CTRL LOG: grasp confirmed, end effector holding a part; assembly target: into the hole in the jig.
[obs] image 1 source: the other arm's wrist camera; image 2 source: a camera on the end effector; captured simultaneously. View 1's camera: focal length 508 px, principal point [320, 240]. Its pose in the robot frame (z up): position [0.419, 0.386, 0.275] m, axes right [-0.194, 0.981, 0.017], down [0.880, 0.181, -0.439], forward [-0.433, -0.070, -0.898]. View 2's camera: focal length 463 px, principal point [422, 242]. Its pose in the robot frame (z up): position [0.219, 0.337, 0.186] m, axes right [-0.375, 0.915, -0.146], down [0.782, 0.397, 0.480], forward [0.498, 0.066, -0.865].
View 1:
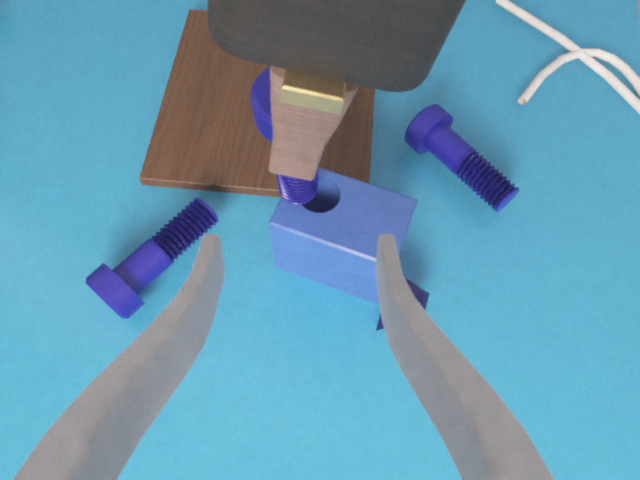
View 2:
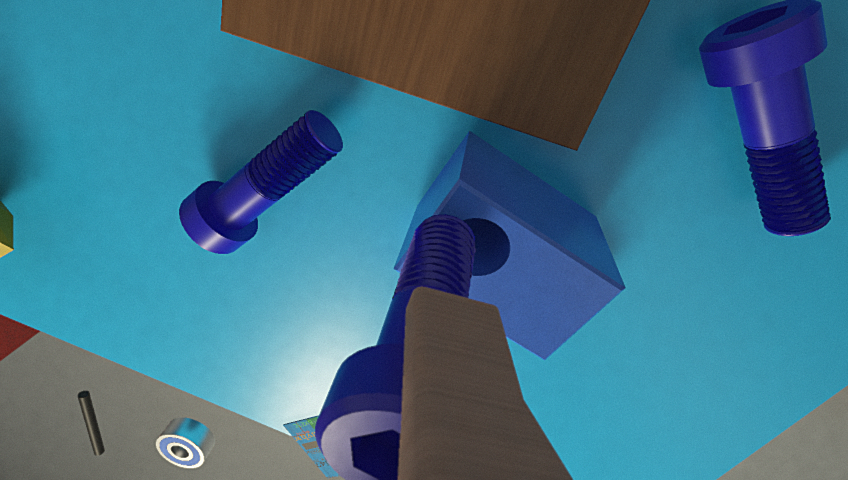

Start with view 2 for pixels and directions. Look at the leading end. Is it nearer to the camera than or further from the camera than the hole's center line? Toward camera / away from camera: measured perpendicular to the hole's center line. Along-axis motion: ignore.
Nearer

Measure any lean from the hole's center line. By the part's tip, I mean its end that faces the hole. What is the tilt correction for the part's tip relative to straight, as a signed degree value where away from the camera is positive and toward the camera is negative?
+4°

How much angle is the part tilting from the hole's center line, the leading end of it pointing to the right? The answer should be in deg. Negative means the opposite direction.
1
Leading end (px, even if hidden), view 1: [298, 187]
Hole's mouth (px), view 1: [319, 194]
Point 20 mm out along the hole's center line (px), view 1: [320, 172]
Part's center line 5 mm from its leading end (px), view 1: [298, 183]
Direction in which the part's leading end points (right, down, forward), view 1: [-0.01, 0.38, 0.93]
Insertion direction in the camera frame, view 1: [-0.02, 0.44, 0.90]
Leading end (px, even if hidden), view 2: [444, 240]
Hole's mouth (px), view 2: [476, 248]
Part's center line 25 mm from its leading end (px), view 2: [433, 289]
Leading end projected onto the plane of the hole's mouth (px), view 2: [445, 235]
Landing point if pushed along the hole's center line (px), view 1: [298, 191]

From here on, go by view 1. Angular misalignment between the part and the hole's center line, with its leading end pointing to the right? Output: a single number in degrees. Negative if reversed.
0
